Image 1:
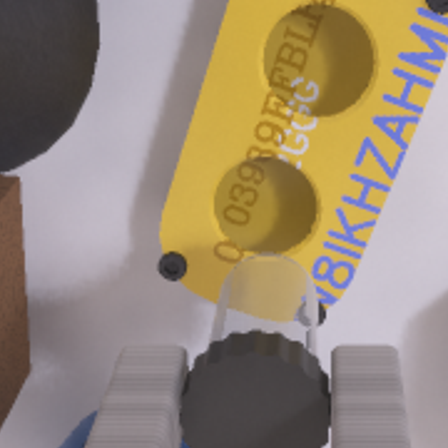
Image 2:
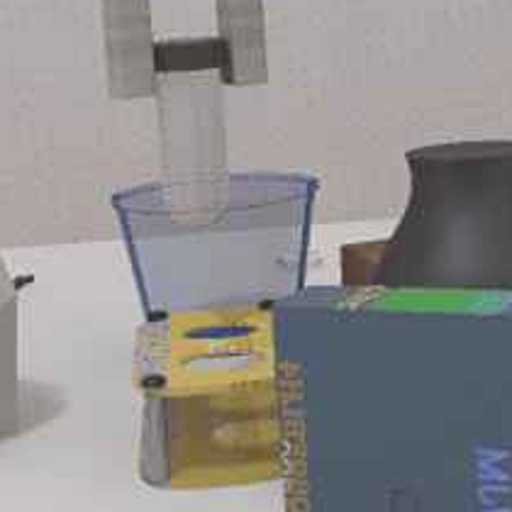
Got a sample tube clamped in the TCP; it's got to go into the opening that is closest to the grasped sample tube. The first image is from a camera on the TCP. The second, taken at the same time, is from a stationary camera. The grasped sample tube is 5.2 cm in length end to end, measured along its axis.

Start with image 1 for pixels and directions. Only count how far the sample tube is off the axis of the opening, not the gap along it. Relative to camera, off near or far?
Far

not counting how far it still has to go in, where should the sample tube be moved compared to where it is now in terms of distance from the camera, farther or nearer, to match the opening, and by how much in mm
nearer, 4.3 mm

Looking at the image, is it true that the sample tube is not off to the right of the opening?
No

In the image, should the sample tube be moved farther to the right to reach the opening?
No

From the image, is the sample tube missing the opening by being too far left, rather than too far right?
No
